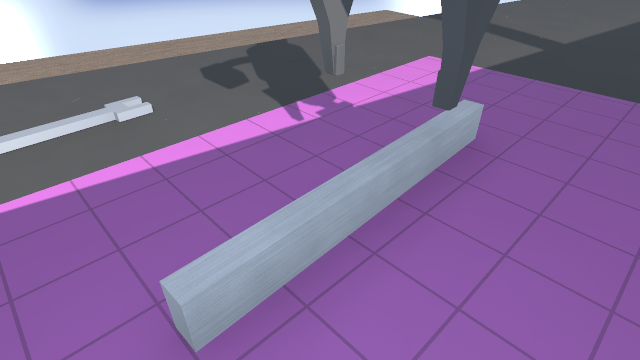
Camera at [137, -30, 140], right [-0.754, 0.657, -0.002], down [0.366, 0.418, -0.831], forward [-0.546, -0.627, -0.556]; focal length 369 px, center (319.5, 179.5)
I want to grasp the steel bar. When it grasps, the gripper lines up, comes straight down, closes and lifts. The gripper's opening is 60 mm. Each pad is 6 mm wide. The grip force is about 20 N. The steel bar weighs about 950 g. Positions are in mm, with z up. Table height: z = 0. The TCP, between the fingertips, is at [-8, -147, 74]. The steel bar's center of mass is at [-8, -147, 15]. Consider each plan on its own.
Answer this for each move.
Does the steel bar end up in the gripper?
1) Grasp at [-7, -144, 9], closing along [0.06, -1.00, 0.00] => Yes
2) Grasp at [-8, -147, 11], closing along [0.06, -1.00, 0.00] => Yes
